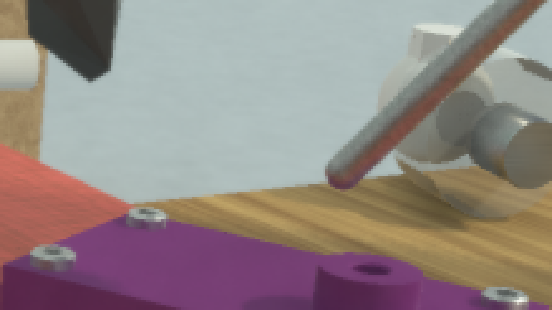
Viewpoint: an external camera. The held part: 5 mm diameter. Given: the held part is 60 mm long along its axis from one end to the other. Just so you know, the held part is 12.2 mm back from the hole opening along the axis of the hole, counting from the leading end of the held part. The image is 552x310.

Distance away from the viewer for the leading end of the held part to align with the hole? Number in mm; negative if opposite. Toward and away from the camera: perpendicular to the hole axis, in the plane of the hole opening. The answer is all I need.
3.6
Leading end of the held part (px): (330, 184)
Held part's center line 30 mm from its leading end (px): (496, 24)
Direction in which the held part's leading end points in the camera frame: [-0.67, 0.67, 0.31]
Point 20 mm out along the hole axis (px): (391, 128)
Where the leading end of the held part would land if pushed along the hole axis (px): (319, 268)
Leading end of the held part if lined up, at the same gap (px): (382, 184)
